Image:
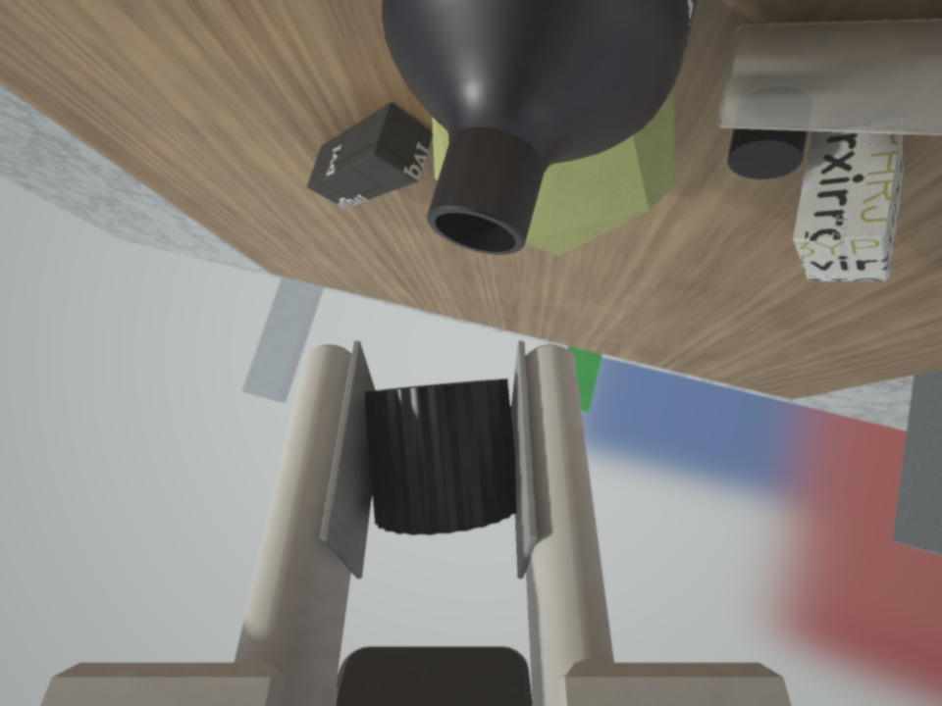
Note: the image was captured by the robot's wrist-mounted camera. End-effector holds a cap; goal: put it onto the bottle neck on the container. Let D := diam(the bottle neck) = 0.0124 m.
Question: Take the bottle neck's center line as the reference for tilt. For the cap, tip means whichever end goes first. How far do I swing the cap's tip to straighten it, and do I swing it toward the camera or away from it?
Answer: 5°, away from the camera
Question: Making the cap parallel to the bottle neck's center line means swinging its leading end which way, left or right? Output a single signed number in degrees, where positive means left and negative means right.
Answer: -21
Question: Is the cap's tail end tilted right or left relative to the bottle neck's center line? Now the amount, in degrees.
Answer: Right, 21°
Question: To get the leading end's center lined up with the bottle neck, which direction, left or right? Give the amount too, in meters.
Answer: Left, 0.0006 m
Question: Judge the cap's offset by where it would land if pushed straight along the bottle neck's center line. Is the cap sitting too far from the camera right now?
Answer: Yes
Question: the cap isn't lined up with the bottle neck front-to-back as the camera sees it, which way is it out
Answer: back, away from the camera
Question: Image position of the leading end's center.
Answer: (436, 384)
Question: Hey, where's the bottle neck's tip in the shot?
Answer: (475, 233)
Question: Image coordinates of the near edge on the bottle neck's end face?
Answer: (480, 212)
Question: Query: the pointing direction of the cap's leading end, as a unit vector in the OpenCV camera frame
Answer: [-0.09, -1.00, 0.04]
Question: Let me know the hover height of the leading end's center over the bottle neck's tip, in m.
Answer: 0.0186 m
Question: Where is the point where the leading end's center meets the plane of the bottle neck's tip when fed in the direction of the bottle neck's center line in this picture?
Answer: (475, 247)
